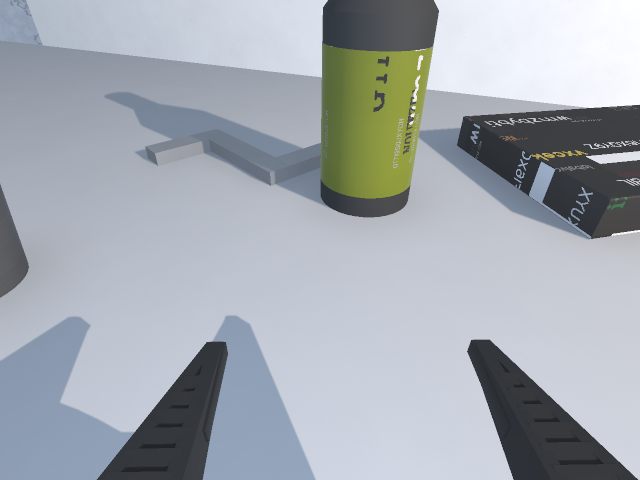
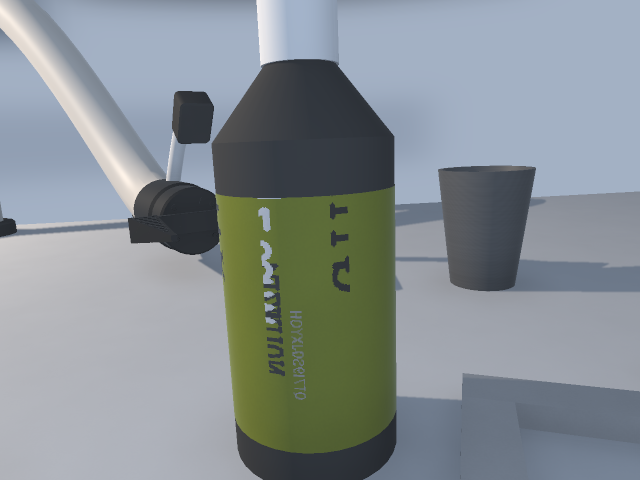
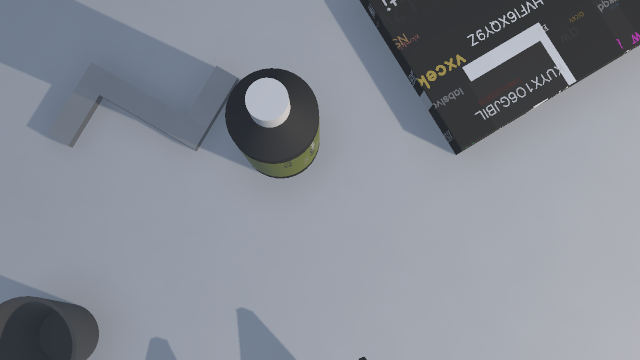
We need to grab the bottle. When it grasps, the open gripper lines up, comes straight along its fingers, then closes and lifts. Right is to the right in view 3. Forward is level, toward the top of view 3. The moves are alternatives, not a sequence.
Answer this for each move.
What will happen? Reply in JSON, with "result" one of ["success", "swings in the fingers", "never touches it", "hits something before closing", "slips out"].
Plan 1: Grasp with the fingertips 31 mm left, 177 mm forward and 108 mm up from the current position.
{"result": "slips out"}
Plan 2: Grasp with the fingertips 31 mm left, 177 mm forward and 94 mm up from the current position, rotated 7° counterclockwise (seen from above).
{"result": "slips out"}
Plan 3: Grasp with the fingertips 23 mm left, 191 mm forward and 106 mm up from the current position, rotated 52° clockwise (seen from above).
{"result": "success"}
